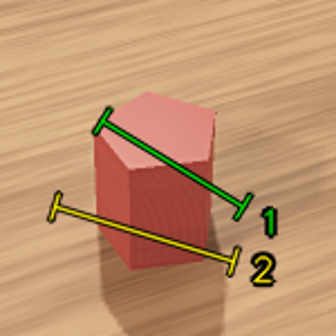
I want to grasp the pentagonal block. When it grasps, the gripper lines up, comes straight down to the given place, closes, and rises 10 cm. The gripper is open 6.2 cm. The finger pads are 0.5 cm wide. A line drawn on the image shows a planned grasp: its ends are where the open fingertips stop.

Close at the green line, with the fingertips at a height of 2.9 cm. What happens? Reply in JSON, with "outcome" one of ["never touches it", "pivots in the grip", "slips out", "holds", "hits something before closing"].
{"outcome": "holds"}
